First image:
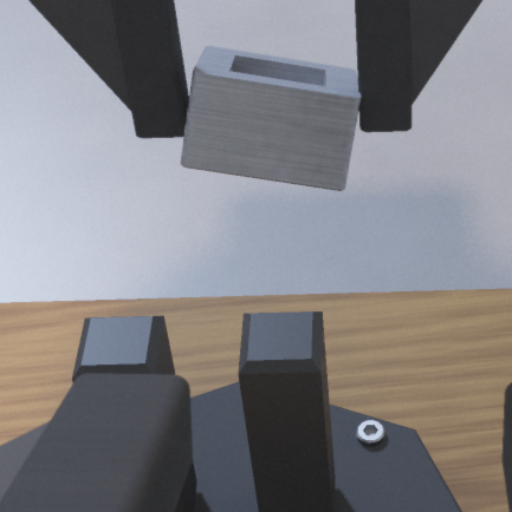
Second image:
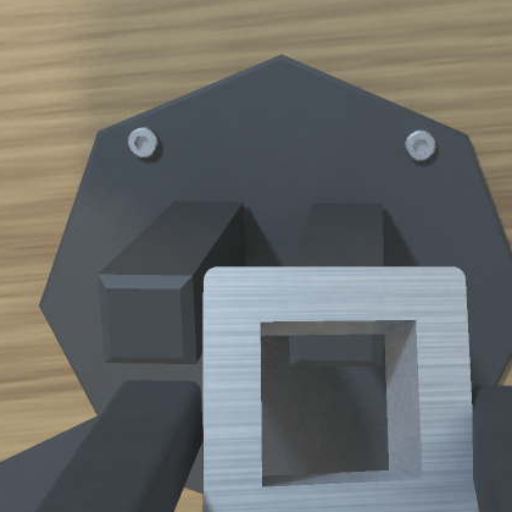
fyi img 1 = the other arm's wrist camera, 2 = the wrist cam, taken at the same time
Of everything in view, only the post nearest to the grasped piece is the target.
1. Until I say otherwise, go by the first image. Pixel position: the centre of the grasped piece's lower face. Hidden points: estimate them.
(265, 159)
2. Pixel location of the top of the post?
(280, 335)
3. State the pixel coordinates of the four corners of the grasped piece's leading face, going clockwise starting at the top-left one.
(194, 130), (341, 153), (345, 192), (179, 167)
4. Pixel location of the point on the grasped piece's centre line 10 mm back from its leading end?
(275, 97)
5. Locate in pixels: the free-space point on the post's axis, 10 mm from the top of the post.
(276, 295)
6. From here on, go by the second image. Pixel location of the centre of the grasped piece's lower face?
(320, 403)
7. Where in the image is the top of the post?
(335, 326)
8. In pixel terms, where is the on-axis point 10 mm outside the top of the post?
(331, 352)
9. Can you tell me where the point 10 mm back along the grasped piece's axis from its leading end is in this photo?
(334, 401)
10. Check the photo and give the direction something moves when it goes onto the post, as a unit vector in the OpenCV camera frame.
[0.02, -0.28, 0.96]
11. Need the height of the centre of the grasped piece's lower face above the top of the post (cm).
3.56 cm
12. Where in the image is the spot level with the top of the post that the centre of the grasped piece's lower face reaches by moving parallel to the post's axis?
(336, 295)
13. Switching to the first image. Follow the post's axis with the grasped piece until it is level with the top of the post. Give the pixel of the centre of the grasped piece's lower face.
(282, 315)
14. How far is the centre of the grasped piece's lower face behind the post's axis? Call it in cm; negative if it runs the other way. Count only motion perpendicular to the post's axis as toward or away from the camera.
0.47
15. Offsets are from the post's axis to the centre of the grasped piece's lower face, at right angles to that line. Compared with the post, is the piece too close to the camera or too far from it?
Too far
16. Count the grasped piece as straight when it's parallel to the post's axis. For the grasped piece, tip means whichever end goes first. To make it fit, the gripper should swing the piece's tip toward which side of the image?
Right
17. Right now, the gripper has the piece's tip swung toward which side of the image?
Left
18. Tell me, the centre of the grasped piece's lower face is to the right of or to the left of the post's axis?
right
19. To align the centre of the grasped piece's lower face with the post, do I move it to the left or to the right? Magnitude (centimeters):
left, 0.07 cm
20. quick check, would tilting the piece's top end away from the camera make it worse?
yes
